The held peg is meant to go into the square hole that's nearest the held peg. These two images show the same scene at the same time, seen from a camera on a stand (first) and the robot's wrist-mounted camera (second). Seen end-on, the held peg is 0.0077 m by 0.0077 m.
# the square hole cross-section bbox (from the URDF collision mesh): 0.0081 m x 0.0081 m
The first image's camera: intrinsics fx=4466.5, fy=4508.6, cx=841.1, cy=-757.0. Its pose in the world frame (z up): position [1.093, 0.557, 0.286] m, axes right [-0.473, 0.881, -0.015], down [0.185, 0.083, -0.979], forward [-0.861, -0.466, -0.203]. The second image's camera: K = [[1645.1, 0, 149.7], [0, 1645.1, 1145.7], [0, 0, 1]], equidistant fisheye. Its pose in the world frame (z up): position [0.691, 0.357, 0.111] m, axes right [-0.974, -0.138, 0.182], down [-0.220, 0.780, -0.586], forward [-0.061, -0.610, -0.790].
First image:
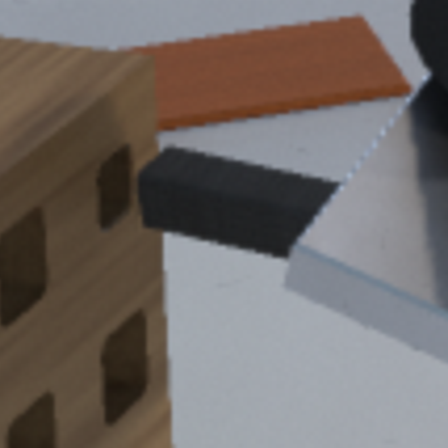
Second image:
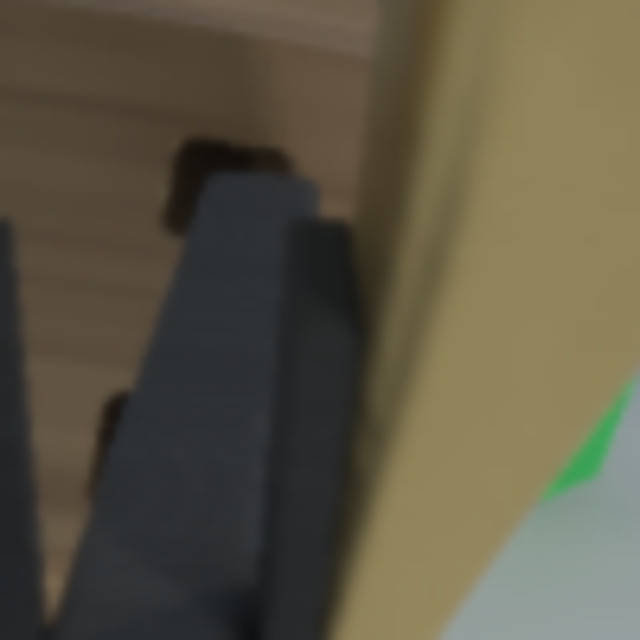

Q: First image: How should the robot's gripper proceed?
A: Tilt the held peg's tail end 4.1 degrees toward the top of the picture and 8.4 degrees away from the viewer, pivoting on its tip. Twist it 10.5 degrees clockwise, as seen from its tail end. Shift the held peg 0.8 mm toward the bottom of the picture and 2.0 mm toward the viewer. Then push it straight in.
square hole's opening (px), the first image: (116, 188)
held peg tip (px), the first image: (158, 186)
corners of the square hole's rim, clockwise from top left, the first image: (98, 169), (130, 142), (133, 206), (101, 233)
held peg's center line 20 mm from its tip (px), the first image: (295, 217)
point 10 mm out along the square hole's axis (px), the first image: (191, 198)
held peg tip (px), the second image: (261, 224)
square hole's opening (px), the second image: (226, 196)
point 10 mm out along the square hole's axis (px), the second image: (236, 247)
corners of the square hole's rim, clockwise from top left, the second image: (181, 135), (295, 155), (270, 255), (159, 236)
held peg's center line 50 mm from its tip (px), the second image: (166, 602)
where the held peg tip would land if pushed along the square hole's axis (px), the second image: (256, 202)
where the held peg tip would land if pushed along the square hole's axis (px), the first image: (124, 181)
